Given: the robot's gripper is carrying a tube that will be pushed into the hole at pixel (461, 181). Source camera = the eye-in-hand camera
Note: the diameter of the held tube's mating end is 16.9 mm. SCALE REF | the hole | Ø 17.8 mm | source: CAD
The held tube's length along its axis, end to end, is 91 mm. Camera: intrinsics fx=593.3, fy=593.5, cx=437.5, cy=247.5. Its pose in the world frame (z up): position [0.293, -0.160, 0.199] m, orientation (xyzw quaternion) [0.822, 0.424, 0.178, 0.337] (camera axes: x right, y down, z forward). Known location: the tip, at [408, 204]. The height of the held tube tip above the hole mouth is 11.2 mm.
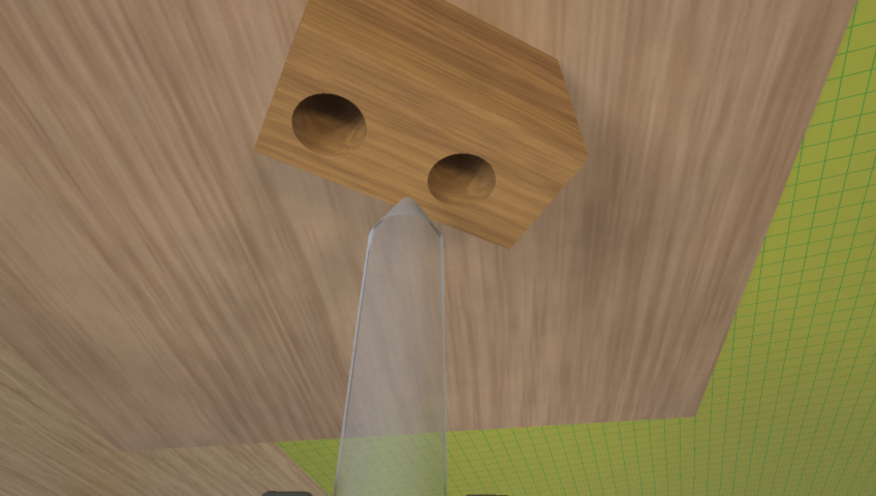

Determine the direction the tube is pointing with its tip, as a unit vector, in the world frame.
[0.07, -0.04, -1.00]

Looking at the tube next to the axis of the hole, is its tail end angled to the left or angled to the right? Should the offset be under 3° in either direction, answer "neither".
neither

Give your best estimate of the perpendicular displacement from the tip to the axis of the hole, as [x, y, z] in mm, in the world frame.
[9.3, 9.9, 0.0]

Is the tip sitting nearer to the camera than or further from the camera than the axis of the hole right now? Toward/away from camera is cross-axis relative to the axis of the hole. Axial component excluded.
Nearer

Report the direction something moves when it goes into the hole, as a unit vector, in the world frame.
[0.00, 0.00, -1.00]

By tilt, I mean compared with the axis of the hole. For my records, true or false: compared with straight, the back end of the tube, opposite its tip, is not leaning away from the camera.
True

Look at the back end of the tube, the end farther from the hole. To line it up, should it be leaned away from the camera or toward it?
Away

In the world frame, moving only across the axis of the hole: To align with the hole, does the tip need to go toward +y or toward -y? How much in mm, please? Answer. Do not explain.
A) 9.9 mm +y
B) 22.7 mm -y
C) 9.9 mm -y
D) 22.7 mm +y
A
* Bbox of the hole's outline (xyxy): [427, 153, 495, 207]
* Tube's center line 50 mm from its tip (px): [398, 368]
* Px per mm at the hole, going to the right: 3.9
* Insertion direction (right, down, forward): [-0.01, -0.70, 0.71]
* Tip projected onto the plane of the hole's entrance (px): [409, 176]
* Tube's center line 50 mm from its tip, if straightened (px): [400, 382]
